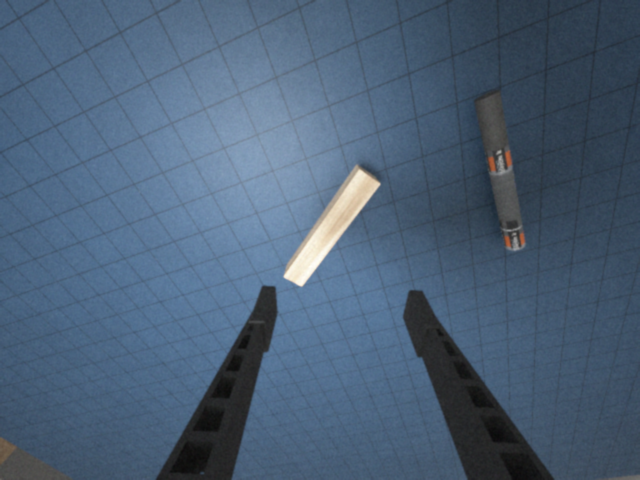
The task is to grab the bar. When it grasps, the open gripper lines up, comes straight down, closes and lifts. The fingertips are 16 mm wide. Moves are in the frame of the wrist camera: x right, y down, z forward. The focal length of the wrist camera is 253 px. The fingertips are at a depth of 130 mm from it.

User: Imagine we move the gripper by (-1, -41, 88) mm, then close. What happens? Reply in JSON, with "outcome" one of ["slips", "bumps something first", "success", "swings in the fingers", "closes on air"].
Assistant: {"outcome": "closes on air"}

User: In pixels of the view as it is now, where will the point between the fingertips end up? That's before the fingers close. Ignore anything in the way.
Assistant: (331, 230)

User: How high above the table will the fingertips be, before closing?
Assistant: 27 mm
